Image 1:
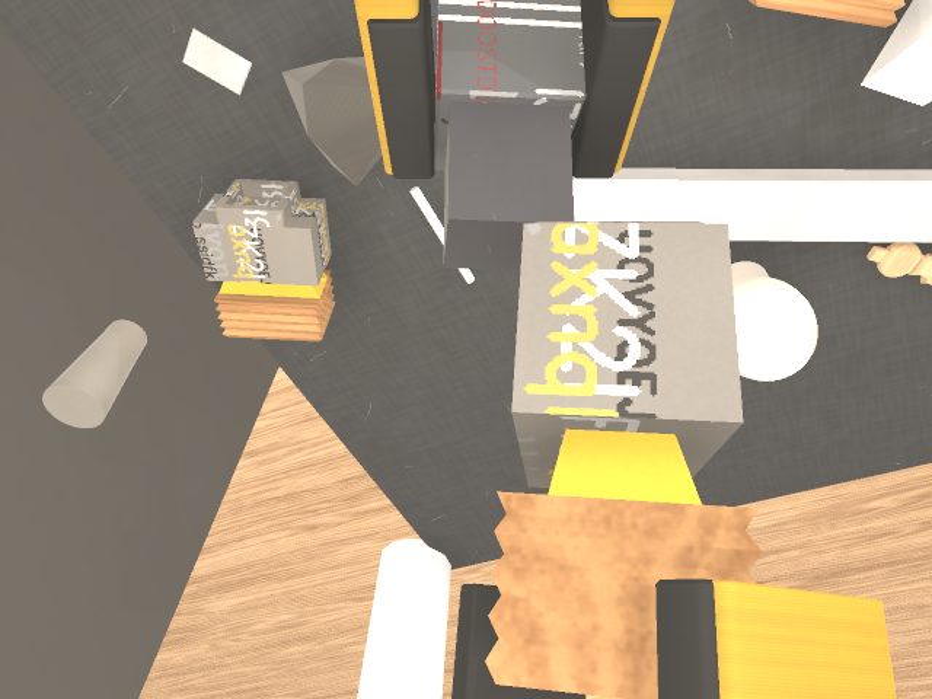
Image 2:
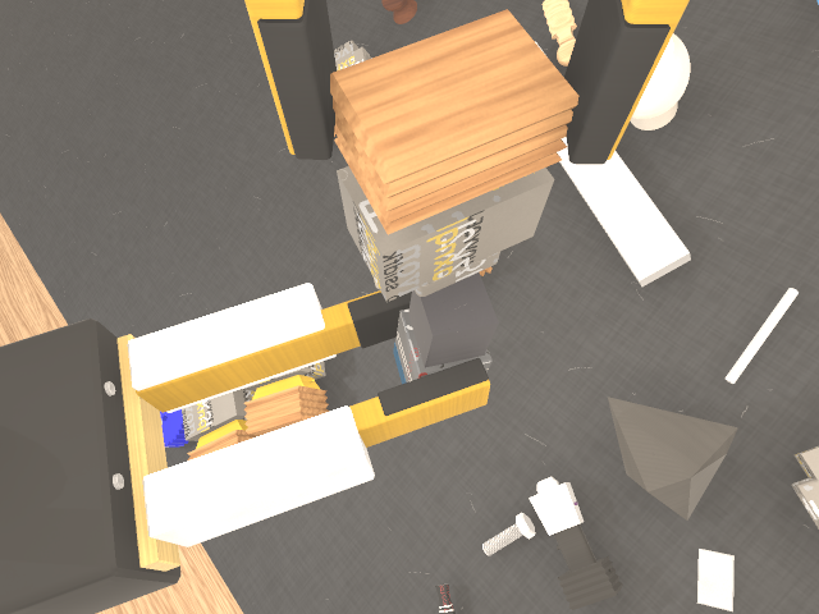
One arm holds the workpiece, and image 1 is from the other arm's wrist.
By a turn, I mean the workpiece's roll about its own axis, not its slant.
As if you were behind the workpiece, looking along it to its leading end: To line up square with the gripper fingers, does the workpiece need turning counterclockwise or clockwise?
Clockwise

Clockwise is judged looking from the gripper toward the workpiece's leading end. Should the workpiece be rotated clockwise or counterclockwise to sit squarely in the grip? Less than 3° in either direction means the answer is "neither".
Clockwise

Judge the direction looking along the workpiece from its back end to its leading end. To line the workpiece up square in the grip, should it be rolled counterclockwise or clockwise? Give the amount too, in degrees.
Clockwise, 28°

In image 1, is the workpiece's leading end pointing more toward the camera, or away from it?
Away

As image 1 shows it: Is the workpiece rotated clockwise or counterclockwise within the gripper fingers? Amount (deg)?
Counterclockwise, 28°
